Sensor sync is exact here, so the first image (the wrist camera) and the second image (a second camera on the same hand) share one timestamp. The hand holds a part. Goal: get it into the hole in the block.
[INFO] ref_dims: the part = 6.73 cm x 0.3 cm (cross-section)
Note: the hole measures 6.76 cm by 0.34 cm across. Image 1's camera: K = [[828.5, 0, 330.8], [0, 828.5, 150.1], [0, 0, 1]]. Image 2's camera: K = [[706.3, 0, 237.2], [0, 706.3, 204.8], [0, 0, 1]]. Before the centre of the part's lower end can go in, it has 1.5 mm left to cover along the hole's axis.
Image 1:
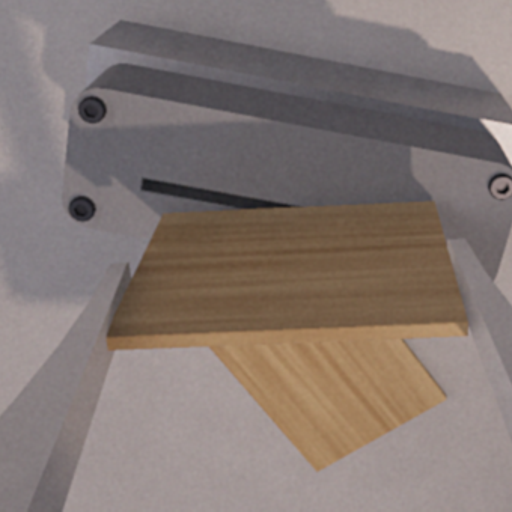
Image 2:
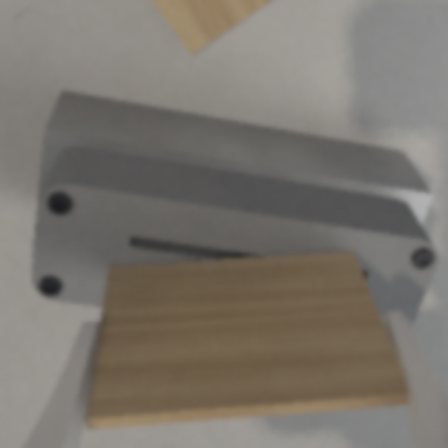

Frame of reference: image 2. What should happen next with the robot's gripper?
Turn the part 14 degrees clockwise, as seen from its rear end. Shift the part 5.5 mm to the right and 1.0 mm away from the viewer. Then push it straight in.
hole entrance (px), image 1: [276, 209]
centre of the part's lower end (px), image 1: [298, 212]
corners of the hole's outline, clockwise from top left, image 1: [142, 178], [410, 227], [407, 239], [141, 190]
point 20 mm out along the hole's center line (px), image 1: [270, 245]
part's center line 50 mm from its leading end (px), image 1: [287, 319]
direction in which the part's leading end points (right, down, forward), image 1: [0.01, -0.34, 0.94]
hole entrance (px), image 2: [251, 259]
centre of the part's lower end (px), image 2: [232, 262]
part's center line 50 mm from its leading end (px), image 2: [247, 391]
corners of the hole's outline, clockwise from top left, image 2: [131, 237], [368, 271], [364, 281], [129, 247]
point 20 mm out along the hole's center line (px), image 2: [259, 302]
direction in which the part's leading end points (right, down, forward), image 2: [-0.07, -0.48, 0.88]
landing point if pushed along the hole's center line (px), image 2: [231, 259]
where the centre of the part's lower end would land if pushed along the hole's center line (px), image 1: [299, 209]
